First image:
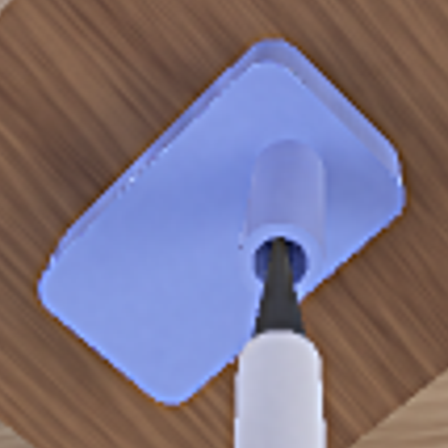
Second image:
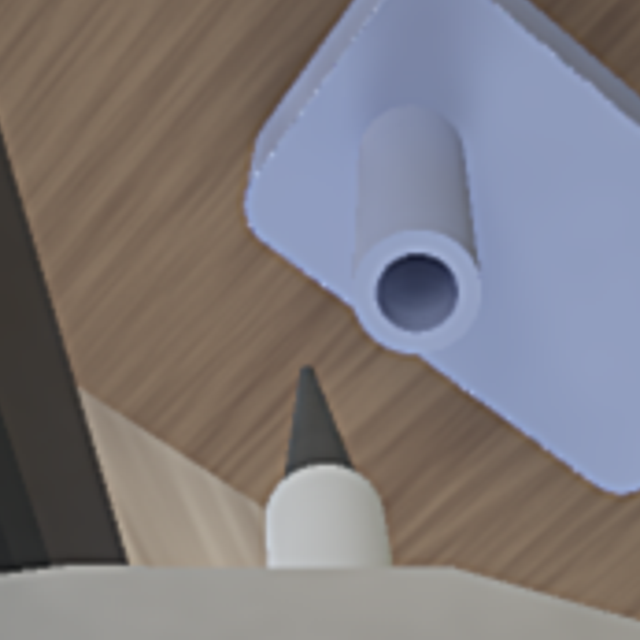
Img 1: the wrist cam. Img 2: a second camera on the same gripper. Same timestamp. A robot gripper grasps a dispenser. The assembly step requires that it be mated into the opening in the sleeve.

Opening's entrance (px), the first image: [280, 263]
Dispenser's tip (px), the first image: [279, 240]
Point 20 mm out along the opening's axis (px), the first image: [275, 315]
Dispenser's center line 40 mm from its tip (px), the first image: [279, 395]
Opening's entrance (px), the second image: [417, 293]
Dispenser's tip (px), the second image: [307, 372]
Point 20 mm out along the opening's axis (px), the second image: [420, 368]
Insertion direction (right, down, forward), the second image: [-0.01, -0.59, 0.81]
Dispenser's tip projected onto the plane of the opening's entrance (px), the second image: [313, 301]
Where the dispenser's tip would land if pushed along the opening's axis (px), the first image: [283, 197]
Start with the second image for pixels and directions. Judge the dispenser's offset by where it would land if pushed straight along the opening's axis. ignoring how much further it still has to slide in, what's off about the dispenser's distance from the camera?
it's too far
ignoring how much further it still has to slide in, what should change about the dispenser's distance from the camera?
make it closer
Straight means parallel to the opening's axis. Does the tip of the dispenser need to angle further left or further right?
Further right
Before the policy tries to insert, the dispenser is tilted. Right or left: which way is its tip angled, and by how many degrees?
Left, 5 degrees
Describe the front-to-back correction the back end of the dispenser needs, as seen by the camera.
Leaning away from the camera
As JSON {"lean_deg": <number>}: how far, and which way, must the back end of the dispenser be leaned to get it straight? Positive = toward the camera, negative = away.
{"lean_deg": -3}
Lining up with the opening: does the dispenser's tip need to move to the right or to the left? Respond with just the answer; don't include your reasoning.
Right
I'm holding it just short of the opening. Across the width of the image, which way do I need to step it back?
To the right.
